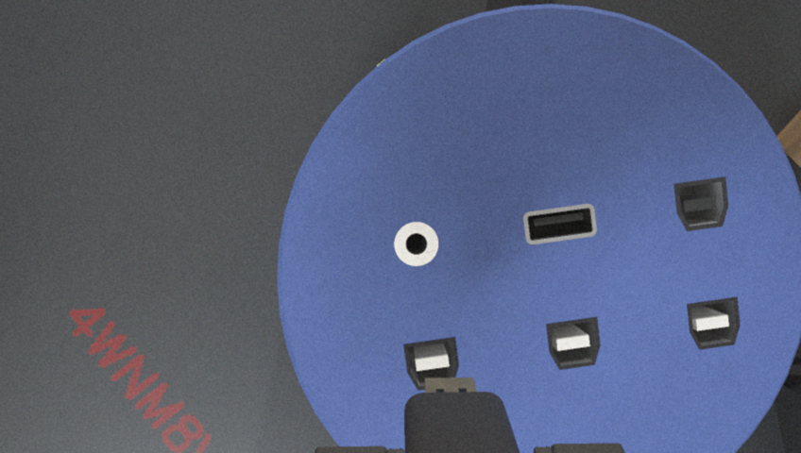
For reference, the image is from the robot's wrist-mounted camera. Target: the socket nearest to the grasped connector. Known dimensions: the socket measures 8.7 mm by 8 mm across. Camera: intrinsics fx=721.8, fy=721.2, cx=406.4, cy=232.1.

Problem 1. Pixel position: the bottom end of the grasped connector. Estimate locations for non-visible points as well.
(449, 397)
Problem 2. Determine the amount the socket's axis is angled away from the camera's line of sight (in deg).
15°
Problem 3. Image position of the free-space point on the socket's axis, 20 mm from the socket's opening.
(441, 394)
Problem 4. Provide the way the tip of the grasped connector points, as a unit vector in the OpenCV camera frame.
[-0.01, -0.19, 0.98]
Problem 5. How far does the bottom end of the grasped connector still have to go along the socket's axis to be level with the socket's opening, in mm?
21 mm
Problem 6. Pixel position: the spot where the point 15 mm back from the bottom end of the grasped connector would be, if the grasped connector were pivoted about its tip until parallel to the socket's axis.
(459, 429)
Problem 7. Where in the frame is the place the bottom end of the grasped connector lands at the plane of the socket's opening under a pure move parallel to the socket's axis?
(438, 365)
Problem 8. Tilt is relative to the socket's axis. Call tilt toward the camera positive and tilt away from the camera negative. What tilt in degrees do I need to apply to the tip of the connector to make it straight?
-6°
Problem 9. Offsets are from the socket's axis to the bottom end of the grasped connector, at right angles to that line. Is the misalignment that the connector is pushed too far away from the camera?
Yes
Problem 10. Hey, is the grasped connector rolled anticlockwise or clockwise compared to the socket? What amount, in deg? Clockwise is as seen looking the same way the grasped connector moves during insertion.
Clockwise, 7°
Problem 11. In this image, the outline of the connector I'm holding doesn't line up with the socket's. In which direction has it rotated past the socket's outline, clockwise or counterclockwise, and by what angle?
Clockwise, 7°.
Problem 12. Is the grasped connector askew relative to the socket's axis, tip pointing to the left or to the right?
Right
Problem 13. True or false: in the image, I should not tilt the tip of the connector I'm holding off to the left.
False
